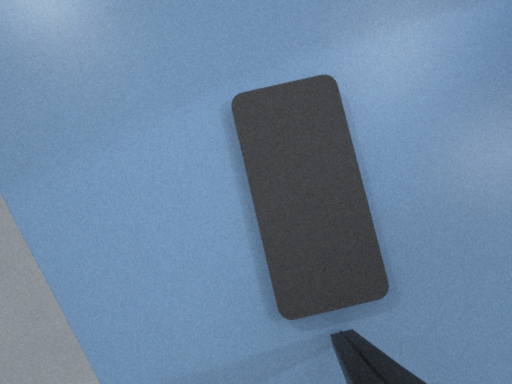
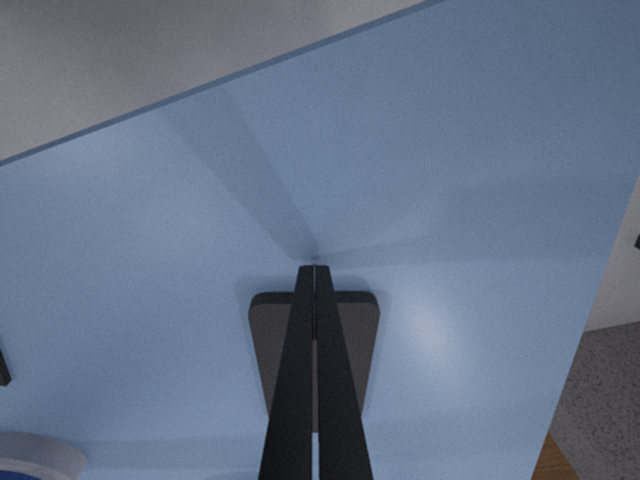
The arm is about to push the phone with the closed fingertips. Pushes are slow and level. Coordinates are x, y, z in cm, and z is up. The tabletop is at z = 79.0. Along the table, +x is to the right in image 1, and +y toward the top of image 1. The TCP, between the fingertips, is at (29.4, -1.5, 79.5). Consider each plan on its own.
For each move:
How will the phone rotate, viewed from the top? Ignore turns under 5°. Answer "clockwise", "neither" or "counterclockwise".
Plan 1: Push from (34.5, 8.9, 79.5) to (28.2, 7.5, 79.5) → neither
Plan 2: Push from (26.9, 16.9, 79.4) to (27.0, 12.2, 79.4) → neither
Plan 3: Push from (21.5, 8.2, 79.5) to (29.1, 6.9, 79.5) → neither
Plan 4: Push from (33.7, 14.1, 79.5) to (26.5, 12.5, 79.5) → counterclockwise
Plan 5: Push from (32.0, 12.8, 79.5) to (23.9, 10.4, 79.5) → counterclockwise
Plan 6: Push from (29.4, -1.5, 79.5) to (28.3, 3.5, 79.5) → neither
